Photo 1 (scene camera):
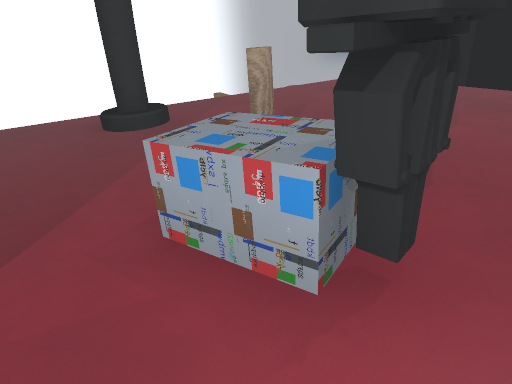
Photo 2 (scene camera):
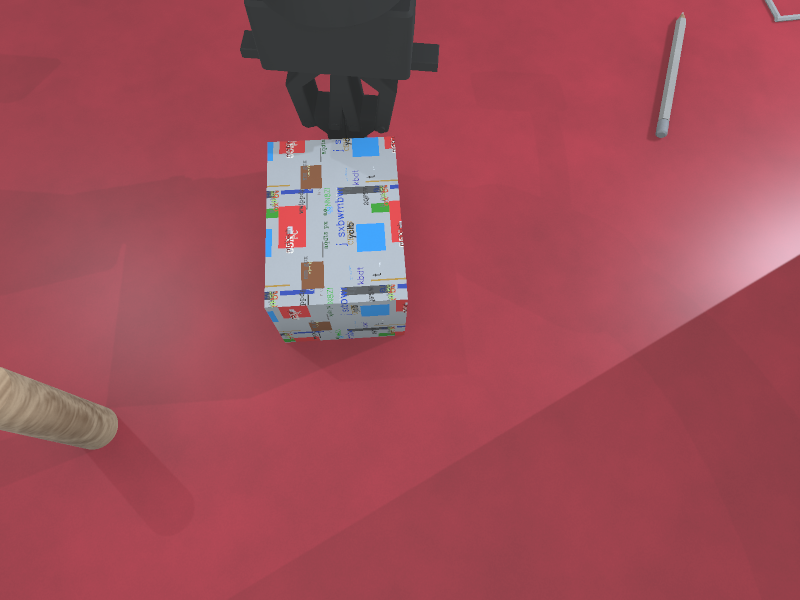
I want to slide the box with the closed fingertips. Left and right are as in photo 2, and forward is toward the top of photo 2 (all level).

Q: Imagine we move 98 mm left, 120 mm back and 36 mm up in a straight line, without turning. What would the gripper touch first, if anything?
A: The box
